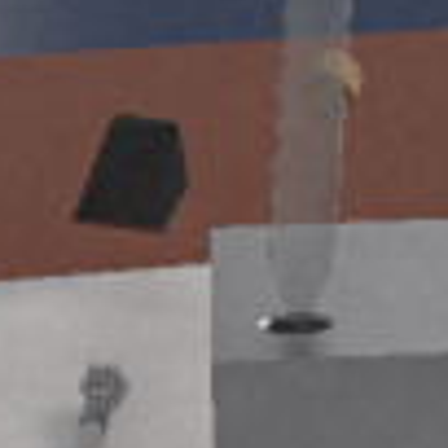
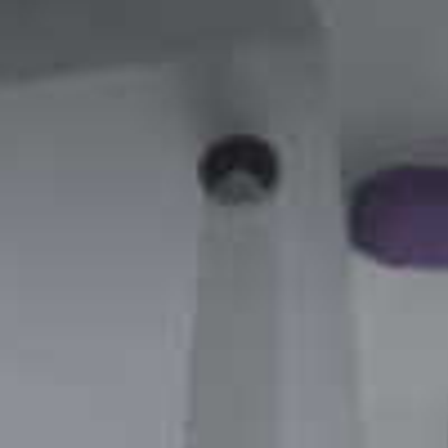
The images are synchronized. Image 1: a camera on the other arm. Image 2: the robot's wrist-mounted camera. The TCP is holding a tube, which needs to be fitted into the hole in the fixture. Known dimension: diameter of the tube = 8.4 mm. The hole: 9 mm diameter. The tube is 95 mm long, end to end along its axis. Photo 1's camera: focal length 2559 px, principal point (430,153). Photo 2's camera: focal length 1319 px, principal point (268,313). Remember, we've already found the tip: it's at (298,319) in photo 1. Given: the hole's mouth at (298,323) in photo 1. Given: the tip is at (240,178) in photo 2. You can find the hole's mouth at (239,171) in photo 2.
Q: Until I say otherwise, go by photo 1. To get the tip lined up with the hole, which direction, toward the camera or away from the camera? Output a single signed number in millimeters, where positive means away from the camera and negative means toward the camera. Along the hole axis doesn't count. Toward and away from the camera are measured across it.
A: -0.7
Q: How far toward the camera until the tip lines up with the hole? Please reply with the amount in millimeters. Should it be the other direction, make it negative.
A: 0.7
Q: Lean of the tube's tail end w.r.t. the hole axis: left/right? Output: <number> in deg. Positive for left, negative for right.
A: -5
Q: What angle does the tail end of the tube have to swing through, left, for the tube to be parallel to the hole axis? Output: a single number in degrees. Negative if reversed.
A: 5
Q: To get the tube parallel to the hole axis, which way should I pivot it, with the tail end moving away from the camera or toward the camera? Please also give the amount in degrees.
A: Away, 1°
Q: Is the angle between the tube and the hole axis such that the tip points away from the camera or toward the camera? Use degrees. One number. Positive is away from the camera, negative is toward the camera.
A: 1
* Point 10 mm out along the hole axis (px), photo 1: (295,249)
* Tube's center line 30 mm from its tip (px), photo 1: (312,95)
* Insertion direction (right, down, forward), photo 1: [0.02, 0.97, 0.22]
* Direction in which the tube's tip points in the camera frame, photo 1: [-0.07, 0.97, 0.23]
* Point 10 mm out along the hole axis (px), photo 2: (246,217)
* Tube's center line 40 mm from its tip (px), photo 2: (234,398)
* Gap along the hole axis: 0.2 mm
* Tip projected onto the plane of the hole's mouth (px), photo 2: (240,177)
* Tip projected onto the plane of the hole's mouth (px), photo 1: (298,321)
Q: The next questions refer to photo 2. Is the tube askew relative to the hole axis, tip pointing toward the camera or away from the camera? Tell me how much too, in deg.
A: Away, 1°
